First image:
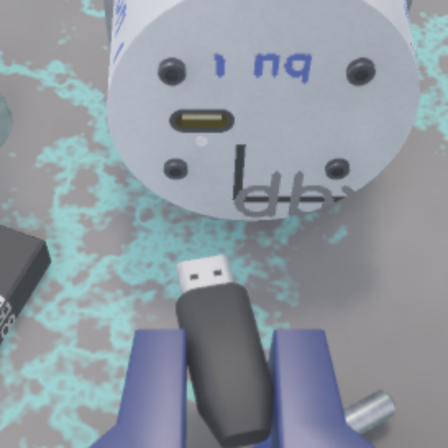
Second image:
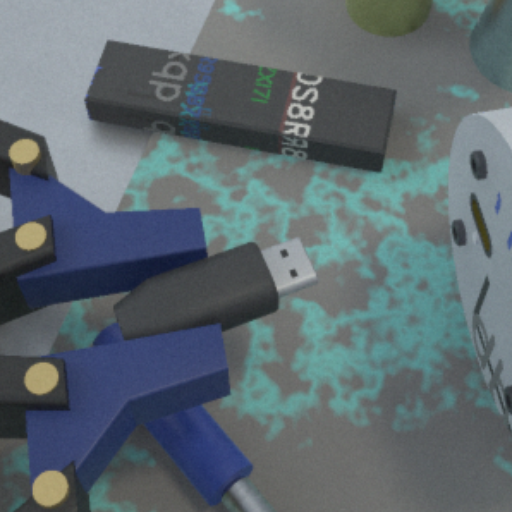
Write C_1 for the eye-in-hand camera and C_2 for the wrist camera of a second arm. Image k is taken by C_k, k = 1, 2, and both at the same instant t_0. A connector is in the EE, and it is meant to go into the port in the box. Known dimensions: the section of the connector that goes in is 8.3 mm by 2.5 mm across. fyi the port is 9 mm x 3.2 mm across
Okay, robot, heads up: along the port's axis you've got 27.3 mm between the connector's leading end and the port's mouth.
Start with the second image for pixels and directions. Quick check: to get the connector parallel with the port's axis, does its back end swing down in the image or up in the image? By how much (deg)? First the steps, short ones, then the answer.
Tip at (308, 259)
30 mm back along its center line: (122, 328)
If it were straight, that would be at (114, 293)
The difference has a component of 35.3 px down in the image
At about 6.75 px/mm, that's 35.3 / 6.75 = 5.2 mm
Its back end leans asin(5.2 / 30) = 10° that way, so its tip points up in the image
=> Up, 10°
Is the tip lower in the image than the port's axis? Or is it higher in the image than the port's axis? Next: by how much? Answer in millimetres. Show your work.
Tip at (308, 259), port at (480, 225)
Gap along the axis ≈ 27.3 mm
Pushed straight in, it lands at (478, 230)
Its miss has a component of 4.6 px down in the image
Scale that way ≈ 6.45 px/mm
Offset = 4.6 / 6.45 = 0.7 mm
=> Lower, 0.7 mm
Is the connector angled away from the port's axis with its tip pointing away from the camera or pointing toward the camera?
Away
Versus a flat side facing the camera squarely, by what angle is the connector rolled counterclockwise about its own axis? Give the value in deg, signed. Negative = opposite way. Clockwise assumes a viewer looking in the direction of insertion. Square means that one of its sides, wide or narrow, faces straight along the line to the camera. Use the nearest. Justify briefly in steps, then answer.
Across its tip, its midline runs from (298, 237) to (319, 282)
Square to the camera, that would run from (299, 234) to (317, 284)
So it's rolled about 24° counterclockwise
=> 24
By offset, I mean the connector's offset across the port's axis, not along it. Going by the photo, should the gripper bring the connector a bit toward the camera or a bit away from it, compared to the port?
A bit toward the camera, 1.7 mm.
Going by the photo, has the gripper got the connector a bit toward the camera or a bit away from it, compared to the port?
A bit away from the camera, 1.7 mm.
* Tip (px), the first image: (201, 262)
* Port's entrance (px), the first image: (202, 120)
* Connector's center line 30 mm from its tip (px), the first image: (245, 437)
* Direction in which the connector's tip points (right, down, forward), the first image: [-0.20, -0.89, 0.42]
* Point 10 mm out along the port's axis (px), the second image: (418, 235)
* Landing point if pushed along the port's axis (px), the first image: (201, 129)
